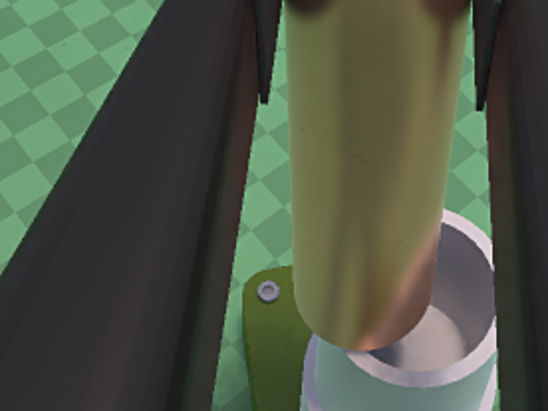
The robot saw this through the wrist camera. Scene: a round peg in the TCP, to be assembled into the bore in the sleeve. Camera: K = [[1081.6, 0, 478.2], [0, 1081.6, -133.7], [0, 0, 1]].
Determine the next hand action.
Swing the round peg's top 3° right, pivoting on its tip. Shift the round peg 8.6 mm right. Then push it straight in.
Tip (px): (363, 281)
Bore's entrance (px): (418, 290)
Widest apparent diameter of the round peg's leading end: 139 px
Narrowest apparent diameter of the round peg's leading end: 130 px
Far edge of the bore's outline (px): (430, 218)
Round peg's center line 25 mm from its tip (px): (368, 192)
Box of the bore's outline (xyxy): [338, 217, 497, 370]
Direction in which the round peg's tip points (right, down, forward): [-0.10, 0.75, 0.66]
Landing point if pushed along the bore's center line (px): (363, 286)
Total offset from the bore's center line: 8.7 mm
